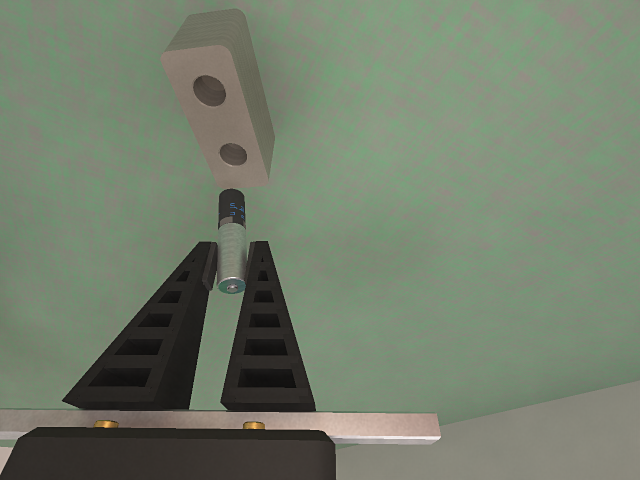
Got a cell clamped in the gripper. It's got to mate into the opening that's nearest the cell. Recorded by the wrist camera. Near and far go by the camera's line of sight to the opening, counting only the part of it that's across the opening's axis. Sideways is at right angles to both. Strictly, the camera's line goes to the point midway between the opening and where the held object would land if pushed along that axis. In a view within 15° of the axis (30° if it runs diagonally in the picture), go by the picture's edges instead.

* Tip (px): (231, 197)
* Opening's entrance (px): (233, 155)
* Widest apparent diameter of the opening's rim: 28 px
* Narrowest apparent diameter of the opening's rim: 21 px
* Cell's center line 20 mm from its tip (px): (232, 233)
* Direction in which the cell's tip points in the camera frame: [-0.16, -0.77, 0.62]
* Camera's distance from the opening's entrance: 15.3 cm
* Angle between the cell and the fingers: 10°
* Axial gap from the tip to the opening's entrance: 16 mm
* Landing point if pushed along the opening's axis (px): (237, 172)
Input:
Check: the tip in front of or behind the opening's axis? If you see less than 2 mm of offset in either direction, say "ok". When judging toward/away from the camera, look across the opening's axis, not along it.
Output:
Behind
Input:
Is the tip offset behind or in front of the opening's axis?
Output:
Behind
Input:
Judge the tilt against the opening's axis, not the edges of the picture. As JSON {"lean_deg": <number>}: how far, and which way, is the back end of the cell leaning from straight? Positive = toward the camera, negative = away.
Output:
{"lean_deg": 4}
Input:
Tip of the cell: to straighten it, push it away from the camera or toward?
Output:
Toward
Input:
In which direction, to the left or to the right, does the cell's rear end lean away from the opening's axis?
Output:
Right
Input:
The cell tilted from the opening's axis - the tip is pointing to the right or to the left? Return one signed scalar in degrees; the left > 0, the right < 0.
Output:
9
